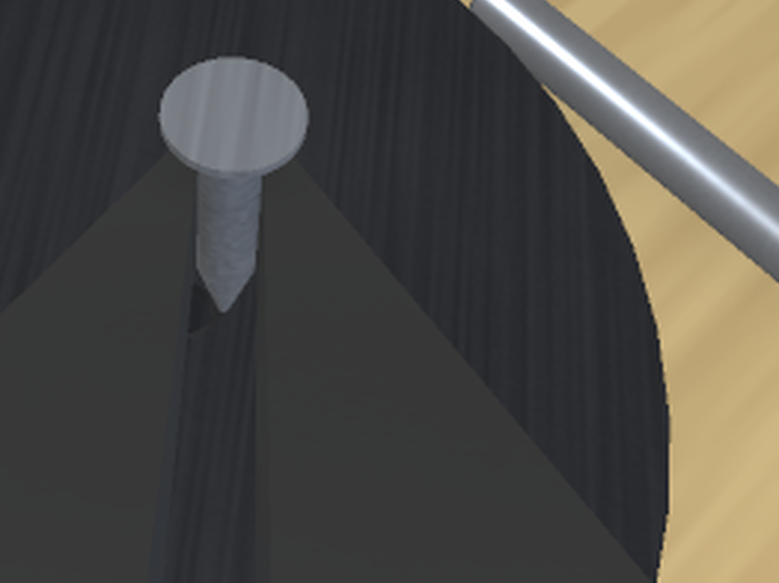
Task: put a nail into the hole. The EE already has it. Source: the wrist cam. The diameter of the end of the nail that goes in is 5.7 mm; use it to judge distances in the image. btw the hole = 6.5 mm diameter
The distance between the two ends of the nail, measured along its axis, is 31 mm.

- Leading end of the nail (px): (223, 309)
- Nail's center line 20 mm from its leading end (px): (229, 192)
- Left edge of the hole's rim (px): (151, 300)
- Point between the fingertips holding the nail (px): (229, 192)
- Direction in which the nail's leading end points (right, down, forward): [0.03, 0.62, 0.78]
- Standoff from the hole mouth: 2 mm
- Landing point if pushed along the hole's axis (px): (222, 318)
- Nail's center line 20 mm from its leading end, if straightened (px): (229, 192)

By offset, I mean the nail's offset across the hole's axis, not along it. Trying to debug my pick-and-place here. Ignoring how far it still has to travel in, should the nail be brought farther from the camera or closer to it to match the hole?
Farther

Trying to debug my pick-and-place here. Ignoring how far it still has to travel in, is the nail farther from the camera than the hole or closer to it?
Closer
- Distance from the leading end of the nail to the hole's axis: 5 mm
